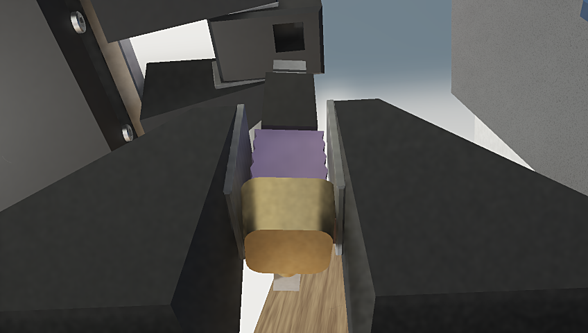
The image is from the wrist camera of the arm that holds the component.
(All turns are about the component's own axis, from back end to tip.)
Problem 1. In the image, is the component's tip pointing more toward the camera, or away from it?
Away
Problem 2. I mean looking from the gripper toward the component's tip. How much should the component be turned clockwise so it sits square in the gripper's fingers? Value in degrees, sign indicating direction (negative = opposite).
-5
